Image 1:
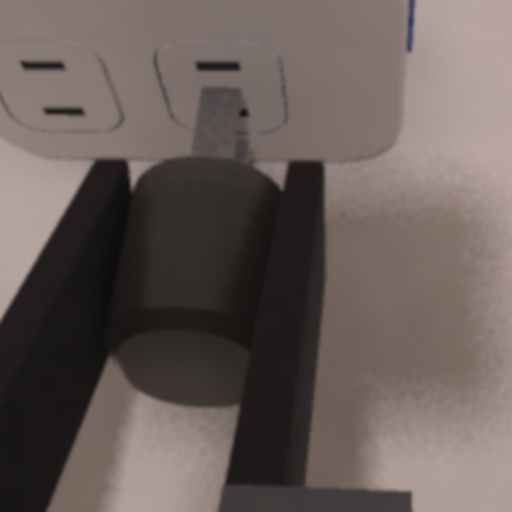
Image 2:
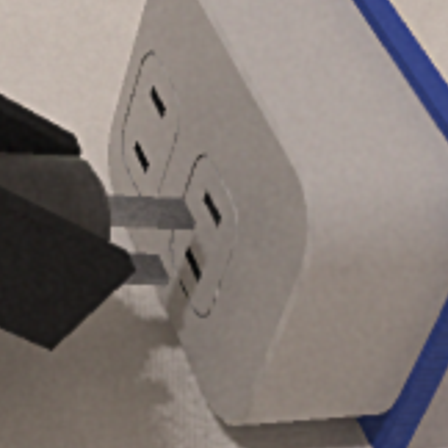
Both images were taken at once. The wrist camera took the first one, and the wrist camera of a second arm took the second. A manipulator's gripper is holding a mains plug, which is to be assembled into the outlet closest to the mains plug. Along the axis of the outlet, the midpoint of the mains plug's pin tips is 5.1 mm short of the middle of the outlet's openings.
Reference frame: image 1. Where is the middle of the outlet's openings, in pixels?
x=223, y=90
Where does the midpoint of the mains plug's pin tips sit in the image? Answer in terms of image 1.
x=226, y=115
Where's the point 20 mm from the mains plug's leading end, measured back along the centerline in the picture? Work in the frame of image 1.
x=212, y=215
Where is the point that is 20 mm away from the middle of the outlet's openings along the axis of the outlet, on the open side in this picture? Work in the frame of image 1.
x=211, y=194
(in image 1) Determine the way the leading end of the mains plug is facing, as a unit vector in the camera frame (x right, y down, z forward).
[0.06, -0.82, 0.57]
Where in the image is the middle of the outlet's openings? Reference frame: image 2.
x=202, y=236
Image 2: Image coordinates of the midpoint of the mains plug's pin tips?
x=176, y=242
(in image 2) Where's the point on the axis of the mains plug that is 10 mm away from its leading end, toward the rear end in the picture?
x=123, y=240
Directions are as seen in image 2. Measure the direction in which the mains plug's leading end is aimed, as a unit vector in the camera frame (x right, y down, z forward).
[0.95, 0.02, 0.31]
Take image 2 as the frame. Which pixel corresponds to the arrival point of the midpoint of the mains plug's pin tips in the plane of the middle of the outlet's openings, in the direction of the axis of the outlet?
x=204, y=241
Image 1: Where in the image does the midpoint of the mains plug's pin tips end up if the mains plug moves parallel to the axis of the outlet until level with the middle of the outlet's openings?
x=229, y=90
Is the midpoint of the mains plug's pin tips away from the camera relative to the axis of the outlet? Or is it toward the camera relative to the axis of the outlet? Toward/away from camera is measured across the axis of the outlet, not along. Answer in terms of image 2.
Toward
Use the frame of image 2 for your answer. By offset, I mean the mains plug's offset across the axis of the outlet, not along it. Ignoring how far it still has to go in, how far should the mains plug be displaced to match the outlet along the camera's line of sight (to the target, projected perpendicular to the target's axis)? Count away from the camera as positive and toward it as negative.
+0.8 mm
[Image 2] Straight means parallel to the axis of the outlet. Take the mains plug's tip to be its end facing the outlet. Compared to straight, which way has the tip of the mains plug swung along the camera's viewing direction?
Away from the camera
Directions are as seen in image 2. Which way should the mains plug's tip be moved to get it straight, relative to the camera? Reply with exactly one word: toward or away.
toward
